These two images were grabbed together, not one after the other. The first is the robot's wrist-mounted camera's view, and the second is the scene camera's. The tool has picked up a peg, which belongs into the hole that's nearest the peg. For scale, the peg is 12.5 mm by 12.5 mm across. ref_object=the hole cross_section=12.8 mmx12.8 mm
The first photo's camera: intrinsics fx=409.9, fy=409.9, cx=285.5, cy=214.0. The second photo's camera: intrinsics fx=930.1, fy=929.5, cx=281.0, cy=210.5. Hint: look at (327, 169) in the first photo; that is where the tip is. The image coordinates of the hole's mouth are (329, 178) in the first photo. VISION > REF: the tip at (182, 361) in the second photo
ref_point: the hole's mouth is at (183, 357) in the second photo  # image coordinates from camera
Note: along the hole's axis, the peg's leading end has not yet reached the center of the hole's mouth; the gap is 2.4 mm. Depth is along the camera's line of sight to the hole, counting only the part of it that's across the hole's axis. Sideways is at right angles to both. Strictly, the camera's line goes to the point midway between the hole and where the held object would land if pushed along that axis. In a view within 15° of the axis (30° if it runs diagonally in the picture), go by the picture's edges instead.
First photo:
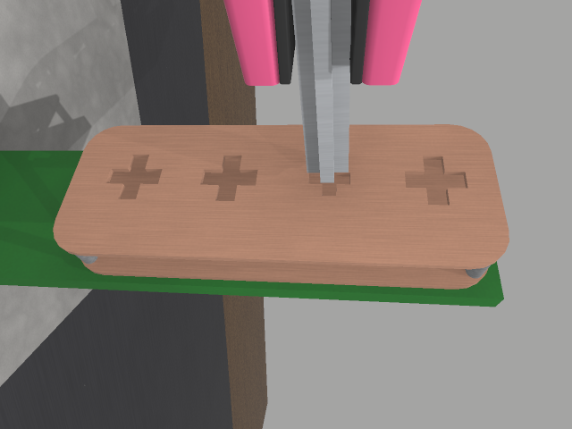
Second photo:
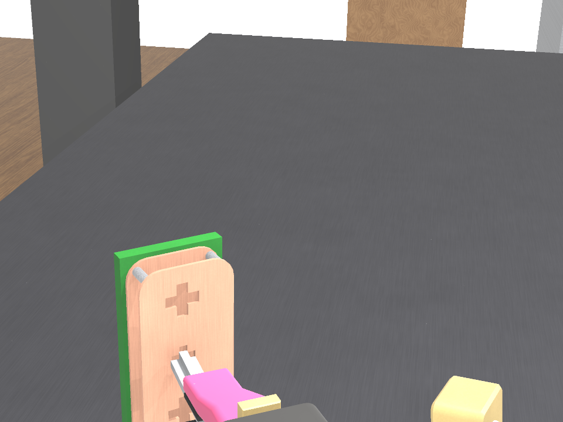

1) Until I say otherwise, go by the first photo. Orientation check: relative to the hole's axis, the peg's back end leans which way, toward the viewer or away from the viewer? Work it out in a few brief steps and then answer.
Tip at (327, 169)
30 mm back along its center line: (324, 83)
If it were straight, that would be at (327, 96)
The difference has a component of 14.6 px away from the viewer
At about 2.87 px/mm, that's 14.6 / 2.87 = 5.1 mm
Its back end leans asin(5.1 / 30) = 10° that way, so its tip points toward the viewer
Final answer: away
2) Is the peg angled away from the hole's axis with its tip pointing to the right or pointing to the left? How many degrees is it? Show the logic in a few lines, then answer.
Tip at (327, 169)
30 mm back along its center line: (324, 83)
If it were straight, that would be at (327, 96)
The difference has a component of 3.4 px to the left
At about 4.05 px/mm, that's 3.4 / 4.05 = 0.8 mm
Its back end leans asin(0.8 / 30) = 2° that way, so its tip points to the right
Final answer: right, 2°
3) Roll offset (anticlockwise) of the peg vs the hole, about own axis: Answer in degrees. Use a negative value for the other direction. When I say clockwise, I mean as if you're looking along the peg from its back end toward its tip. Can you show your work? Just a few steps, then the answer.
Across its tip, its midline runs from (309, 169) to (346, 169)
Matched to the hole, that would run from (309, 169) to (346, 169)
So it's rolled about 0°
Final answer: 0
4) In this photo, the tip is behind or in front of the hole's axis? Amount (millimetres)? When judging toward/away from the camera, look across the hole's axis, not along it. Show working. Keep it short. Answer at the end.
The first photo: tip at (327, 169), hole at (329, 178)
The second photo: tip at (182, 361), hole at (183, 357)
Let g be the gap along the axis, d the offset away from the first photo's camera, and s the offset to the right in the first photo
s ≈ -0.5 mm
In the first photo it looks 2.7 mm out along the axis: 0.58 g + 0.82 d = 2.7
In the second photo it looks 1.2 mm out along the axis: 0.63 g - 0.43 d - 0.65 s = 1.2
Solving: g = 2.5 mm, d = 1.6 mm
Final answer: behind, 1.6 mm
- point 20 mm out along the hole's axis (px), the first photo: (329, 135)
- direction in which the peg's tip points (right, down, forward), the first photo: [0.10, 0.64, 0.76]
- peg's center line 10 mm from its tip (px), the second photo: (188, 372)
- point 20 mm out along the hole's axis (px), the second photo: (201, 376)
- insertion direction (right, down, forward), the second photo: [-0.51, -0.34, 0.79]
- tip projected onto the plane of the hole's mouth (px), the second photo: (180, 358)
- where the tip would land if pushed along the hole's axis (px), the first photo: (327, 174)
